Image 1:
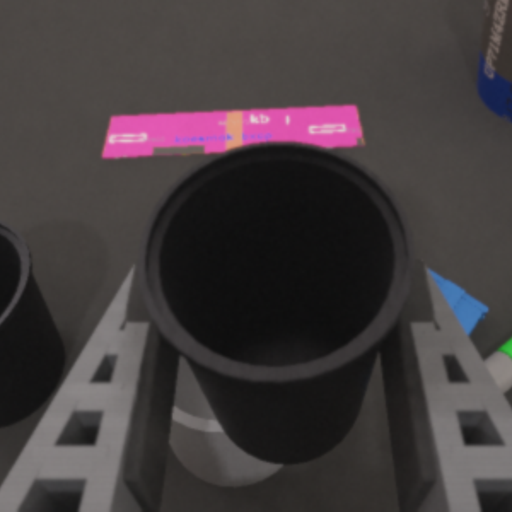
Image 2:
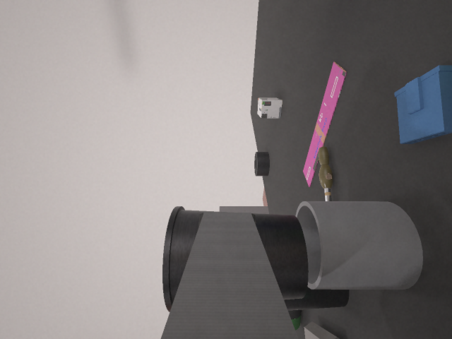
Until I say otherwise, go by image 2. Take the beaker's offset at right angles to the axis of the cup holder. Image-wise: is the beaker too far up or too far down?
Too far down

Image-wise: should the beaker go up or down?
Up

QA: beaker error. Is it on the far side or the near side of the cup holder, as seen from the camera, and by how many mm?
Near side, 18.9 mm
